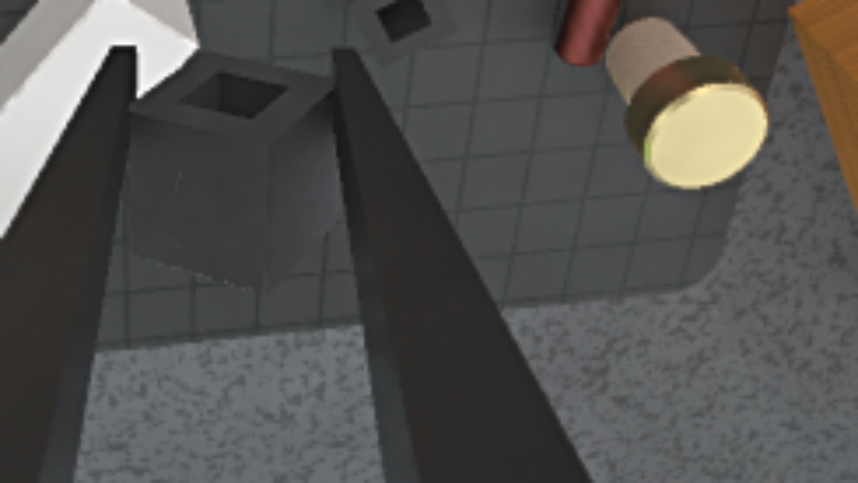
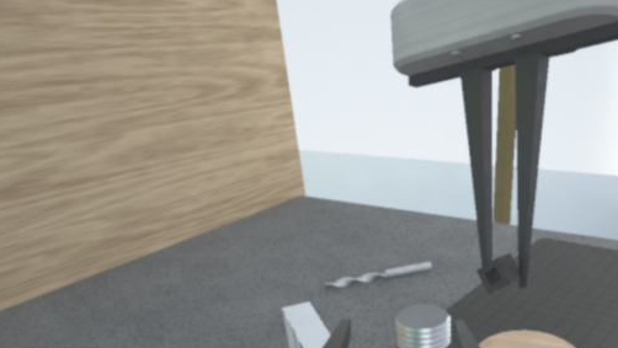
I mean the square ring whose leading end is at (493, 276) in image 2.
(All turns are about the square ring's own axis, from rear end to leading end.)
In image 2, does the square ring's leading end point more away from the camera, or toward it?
Toward
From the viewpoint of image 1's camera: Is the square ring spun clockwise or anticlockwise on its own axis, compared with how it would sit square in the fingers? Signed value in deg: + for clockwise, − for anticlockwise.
+29
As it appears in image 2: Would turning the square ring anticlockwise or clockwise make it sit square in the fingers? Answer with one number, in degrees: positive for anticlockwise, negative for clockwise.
-29
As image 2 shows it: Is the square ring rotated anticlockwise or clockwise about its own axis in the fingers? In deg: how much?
29 deg anticlockwise
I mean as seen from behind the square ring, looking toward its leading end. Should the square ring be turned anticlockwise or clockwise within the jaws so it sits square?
Anticlockwise
